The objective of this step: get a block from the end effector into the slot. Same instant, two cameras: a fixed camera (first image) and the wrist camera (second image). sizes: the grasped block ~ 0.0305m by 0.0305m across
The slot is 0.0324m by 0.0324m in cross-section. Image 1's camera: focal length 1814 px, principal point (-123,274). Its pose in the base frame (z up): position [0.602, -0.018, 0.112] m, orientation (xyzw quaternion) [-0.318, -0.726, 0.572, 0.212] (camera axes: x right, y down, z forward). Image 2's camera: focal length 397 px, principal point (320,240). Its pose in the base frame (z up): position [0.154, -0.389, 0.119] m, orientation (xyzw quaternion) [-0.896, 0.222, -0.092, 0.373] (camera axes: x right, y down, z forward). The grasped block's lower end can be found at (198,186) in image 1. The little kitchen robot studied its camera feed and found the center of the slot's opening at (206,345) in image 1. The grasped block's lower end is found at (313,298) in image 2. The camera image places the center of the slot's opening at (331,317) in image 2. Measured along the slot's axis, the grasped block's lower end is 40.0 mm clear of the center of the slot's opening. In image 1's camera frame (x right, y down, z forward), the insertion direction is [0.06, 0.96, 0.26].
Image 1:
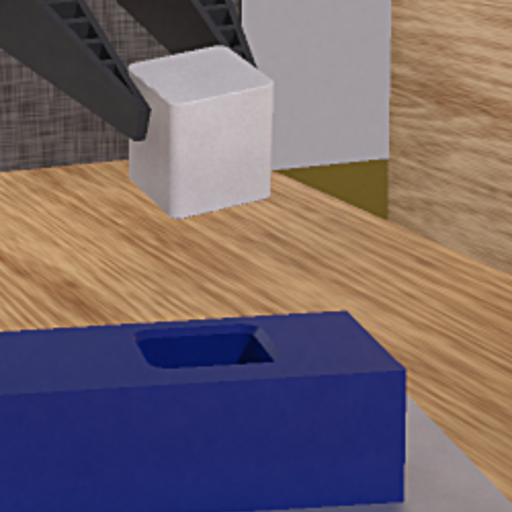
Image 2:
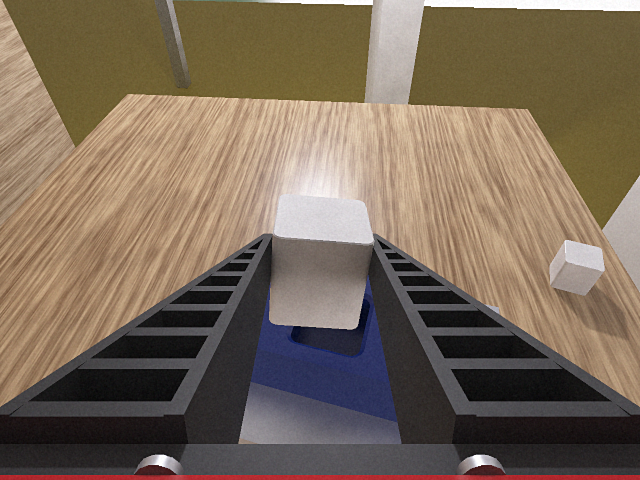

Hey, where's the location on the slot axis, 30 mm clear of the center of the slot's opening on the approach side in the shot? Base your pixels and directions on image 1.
(204,239)
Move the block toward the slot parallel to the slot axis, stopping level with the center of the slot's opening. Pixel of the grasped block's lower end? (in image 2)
(314,353)
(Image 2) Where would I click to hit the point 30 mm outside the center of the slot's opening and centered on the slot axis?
(333,276)
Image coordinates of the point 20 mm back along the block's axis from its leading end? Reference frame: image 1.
(199,121)
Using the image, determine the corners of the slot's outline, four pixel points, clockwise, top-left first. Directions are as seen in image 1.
(137,332), (251,325), (279,359), (157,367)
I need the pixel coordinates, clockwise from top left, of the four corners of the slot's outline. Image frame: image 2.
(308,283), (371,297), (358,355), (288,338)
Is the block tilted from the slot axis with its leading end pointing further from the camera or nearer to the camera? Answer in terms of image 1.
Further
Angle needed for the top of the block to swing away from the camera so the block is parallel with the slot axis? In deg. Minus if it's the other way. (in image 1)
15
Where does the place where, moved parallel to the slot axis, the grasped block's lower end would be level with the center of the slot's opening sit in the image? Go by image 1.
(199,323)
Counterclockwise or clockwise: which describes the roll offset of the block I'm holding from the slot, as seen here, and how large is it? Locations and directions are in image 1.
Counterclockwise, 16°.
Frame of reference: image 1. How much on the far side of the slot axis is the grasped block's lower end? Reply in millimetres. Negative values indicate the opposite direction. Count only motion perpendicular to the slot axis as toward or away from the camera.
20.6
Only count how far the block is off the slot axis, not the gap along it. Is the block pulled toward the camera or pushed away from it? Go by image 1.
pushed
